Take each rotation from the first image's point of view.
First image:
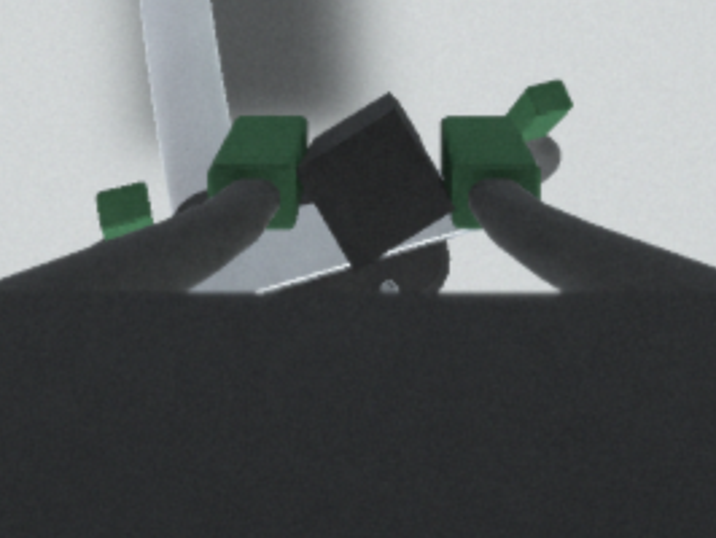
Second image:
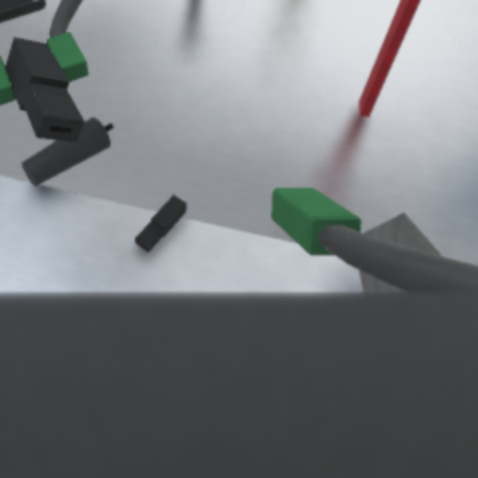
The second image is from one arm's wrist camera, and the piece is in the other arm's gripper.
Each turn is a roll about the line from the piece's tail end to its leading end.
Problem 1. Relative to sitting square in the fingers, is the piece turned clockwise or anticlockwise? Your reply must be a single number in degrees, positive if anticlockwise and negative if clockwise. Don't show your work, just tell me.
31
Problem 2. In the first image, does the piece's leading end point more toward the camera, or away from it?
Away
